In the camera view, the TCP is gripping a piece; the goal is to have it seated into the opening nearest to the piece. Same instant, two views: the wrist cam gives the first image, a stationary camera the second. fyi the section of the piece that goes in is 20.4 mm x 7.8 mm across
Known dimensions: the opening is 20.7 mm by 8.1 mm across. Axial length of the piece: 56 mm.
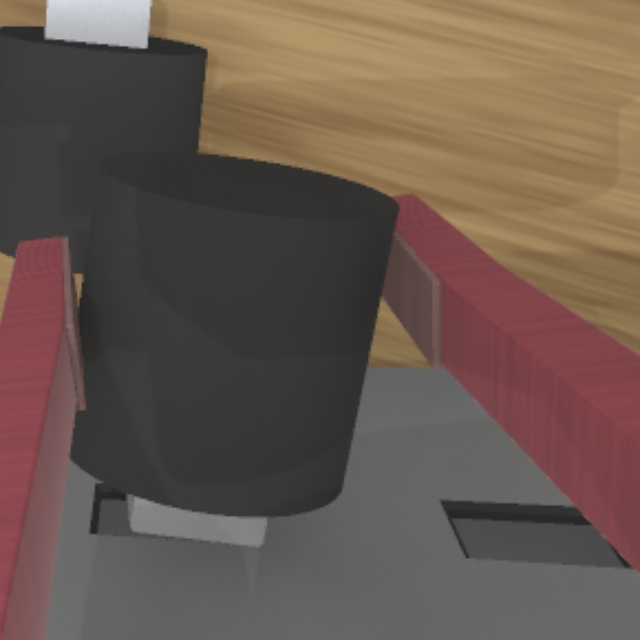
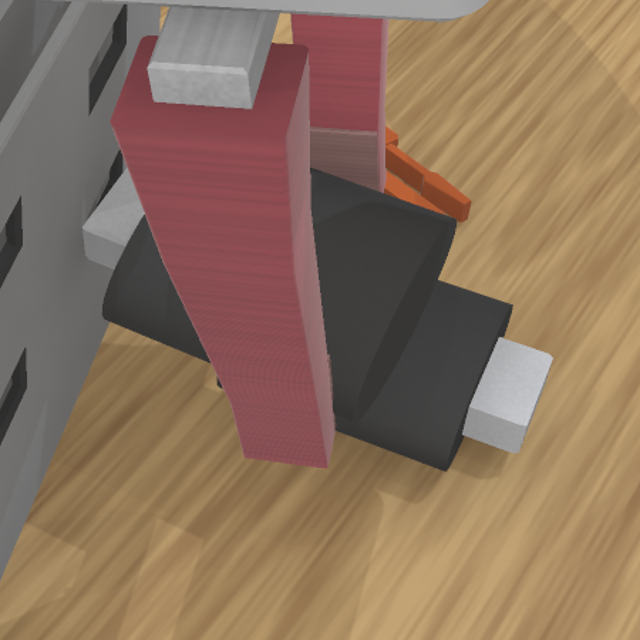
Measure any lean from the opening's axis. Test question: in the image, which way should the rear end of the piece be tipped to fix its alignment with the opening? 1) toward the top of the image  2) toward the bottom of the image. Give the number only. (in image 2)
1
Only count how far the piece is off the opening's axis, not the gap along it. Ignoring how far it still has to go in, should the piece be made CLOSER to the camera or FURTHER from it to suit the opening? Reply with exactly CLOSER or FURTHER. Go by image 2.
FURTHER
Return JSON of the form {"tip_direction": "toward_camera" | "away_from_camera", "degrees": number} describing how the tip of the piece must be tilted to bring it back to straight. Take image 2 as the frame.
{"tip_direction": "toward_camera", "degrees": 11}
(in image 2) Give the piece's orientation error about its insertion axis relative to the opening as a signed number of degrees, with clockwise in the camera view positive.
-9°
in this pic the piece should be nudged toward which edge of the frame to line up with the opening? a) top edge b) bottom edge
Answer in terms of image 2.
a
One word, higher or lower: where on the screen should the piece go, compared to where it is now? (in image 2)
higher
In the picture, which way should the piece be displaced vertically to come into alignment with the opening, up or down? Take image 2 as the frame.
Up
